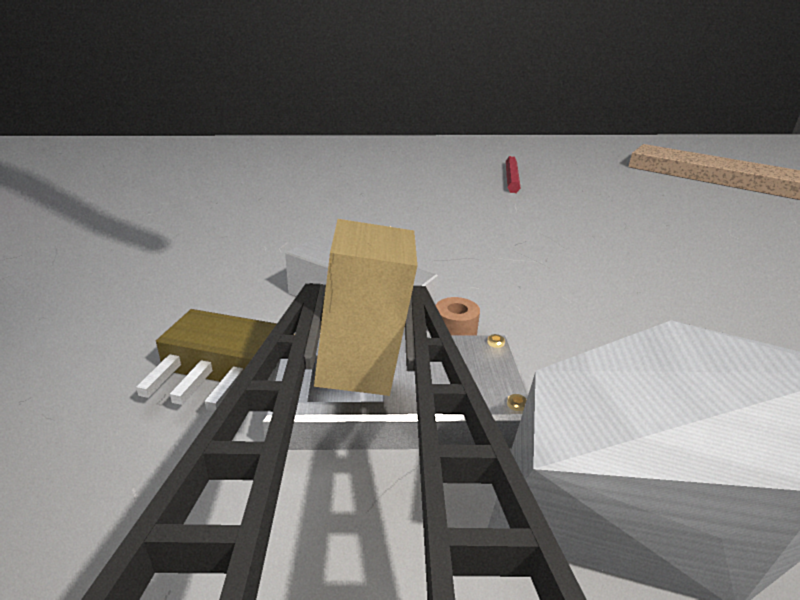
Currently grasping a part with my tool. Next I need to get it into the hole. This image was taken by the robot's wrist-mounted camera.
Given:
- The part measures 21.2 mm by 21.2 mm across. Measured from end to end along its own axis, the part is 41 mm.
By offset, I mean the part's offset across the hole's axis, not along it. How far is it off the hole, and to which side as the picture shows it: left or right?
2.1 mm to the right
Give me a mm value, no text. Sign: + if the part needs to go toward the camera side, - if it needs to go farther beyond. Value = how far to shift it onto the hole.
-7.4
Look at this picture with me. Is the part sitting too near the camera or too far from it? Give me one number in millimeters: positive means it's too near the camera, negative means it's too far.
+7.4 mm
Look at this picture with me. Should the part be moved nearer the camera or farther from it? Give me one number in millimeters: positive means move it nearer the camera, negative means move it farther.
-7.4 mm
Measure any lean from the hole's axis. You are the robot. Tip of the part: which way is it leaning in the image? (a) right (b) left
b
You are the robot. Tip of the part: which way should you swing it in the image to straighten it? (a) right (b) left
a
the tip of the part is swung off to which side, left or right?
left
